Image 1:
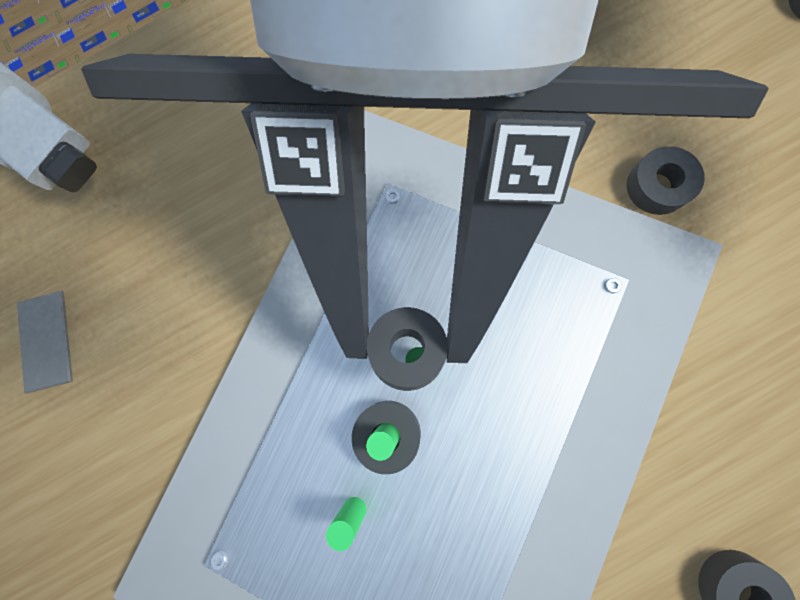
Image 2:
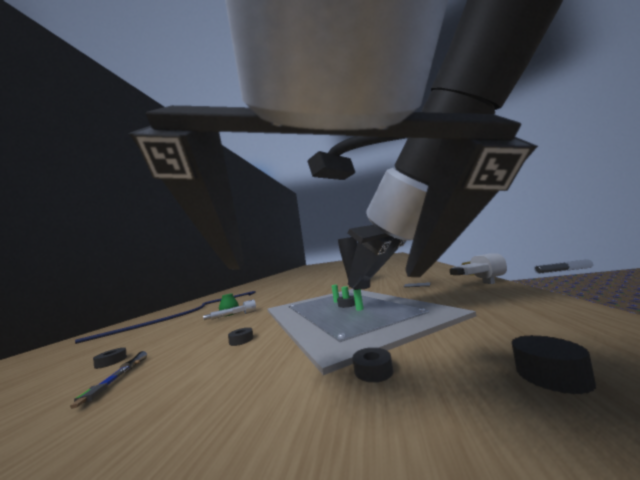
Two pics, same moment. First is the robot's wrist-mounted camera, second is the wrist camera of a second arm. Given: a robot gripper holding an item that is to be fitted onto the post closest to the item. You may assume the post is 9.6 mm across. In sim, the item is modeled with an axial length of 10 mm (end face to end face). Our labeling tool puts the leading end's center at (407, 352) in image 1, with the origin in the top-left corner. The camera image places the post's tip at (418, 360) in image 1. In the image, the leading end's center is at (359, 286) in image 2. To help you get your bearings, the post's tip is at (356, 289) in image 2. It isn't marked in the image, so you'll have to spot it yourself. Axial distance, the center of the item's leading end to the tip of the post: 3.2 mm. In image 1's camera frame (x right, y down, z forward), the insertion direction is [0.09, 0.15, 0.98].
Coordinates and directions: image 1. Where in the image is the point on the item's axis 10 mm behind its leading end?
(407, 346)
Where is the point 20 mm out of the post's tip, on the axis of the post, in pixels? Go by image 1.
(416, 359)
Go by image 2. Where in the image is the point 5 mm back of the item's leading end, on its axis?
(359, 282)
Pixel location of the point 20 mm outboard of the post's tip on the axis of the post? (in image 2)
(354, 273)
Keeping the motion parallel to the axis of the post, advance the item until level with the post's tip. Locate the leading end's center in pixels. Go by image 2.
(360, 288)
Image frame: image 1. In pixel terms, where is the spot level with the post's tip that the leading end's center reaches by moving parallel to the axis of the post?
(407, 352)
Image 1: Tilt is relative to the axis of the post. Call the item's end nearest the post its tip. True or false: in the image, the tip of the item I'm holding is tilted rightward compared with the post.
False
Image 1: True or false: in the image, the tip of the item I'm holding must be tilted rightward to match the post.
True
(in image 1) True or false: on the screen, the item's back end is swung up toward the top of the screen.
True
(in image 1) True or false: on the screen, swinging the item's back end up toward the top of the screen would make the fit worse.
True
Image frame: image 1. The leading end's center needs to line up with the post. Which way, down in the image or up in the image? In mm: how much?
Down, 3 mm
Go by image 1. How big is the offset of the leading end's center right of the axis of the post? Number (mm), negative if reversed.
-4
